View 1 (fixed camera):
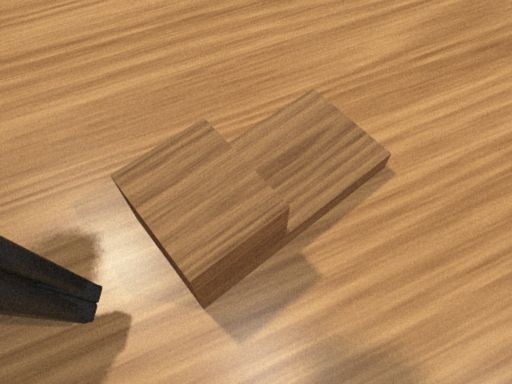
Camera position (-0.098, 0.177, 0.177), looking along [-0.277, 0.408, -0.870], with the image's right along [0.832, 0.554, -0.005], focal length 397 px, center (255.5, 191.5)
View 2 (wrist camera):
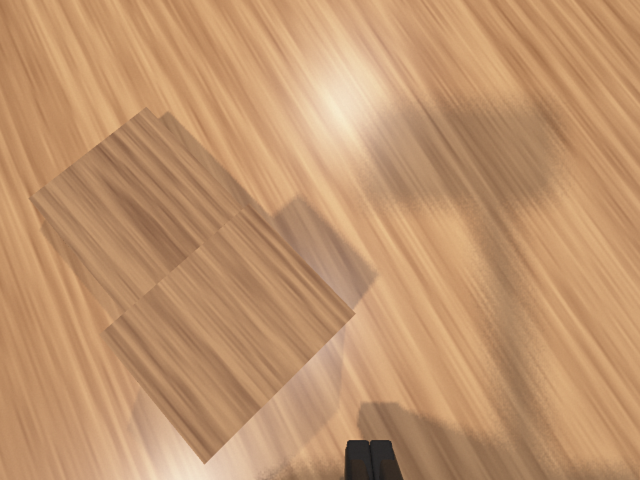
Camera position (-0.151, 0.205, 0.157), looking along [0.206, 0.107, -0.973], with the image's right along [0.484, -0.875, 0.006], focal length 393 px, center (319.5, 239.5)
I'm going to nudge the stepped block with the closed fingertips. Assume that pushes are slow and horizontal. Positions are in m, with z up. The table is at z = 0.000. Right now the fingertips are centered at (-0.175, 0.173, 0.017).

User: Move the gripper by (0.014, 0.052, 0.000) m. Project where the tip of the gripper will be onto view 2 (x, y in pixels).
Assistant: (252, 330)

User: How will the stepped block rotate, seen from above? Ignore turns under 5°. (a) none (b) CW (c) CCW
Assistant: a

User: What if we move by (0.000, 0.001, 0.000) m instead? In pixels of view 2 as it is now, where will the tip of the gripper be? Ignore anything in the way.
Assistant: (365, 446)

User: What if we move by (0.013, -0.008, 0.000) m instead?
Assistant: (409, 423)
